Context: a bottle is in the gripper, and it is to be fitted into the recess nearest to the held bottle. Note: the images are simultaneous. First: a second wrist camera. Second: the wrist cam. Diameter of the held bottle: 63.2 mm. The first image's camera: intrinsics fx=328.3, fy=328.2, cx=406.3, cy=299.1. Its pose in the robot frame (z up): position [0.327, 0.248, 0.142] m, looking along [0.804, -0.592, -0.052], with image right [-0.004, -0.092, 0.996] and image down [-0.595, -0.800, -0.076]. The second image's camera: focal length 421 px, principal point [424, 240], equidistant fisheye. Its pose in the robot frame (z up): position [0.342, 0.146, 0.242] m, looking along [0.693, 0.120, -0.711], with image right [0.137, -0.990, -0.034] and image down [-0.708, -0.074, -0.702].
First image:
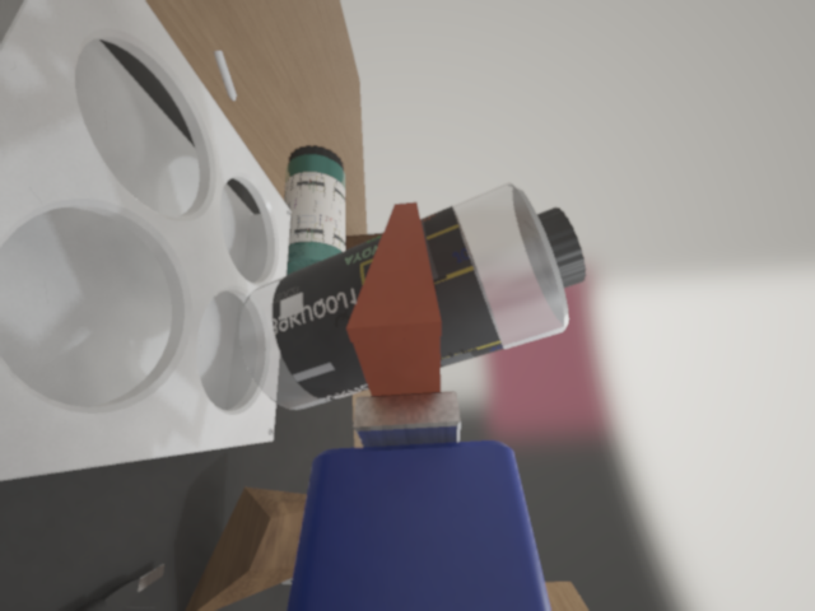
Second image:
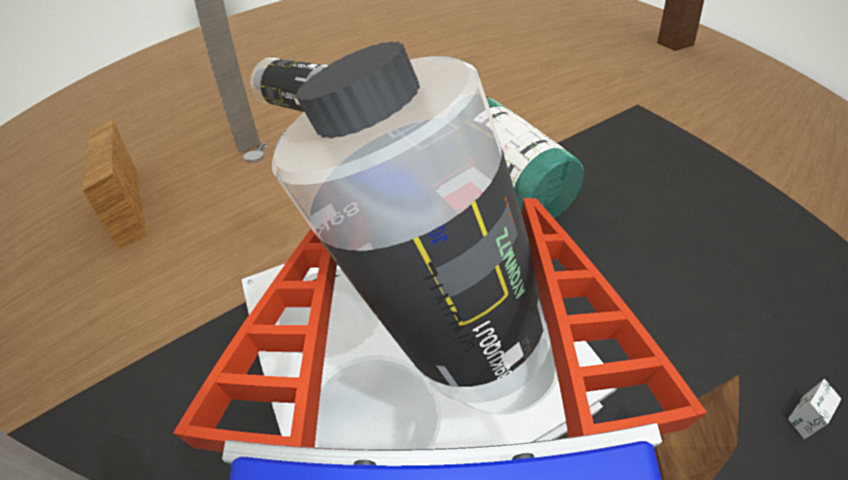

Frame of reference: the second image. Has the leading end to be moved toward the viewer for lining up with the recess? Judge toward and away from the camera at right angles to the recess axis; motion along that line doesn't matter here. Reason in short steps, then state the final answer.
The second image: leading end at [483, 342], recess at [499, 356]
The first image: leading end at [286, 345], recess at [240, 348]
Let g be the gap along the axis, d the offset away from the second image's camera, and s the offset to the right in the second image
s ≈ -9.2 mm
In the second image it looks 4.6 mm out along the axis: 0.5 g + 0.87 d + 0.03 s = 4.6
In the first image it looks 20.5 mm out along the axis: 0.86 g + 0.41 d + 0.29 s = 20.5
Solving: g = 33.4 mm, d = -13.6 mm
Answer: no
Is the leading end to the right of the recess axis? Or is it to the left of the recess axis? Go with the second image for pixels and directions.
left
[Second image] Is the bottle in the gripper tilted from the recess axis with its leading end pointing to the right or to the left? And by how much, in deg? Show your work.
Leading end at [483, 342]
50 mm back along its center line: [450, 274]
If it were straight, that would be at [494, 273]
The difference has a component of 42.6 px to the left
At about 2.66 px/mm, that's 42.6 / 2.66 = 16.0 mm
Its back end leans asin(16.0 / 50) = 19° that way, so its leading end points to the right
Answer: 19° right
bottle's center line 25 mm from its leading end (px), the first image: [329, 330]
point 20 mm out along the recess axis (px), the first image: [275, 345]
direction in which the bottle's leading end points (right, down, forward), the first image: [-0.91, 0.33, 0.24]
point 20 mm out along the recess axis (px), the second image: [504, 337]
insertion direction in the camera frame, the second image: [0.03, 0.70, 0.71]
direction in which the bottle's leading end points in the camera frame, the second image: [0.35, 0.69, 0.64]
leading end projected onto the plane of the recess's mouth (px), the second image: [478, 373]
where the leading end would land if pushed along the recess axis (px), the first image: [222, 350]
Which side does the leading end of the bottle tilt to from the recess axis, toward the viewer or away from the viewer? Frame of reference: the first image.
away
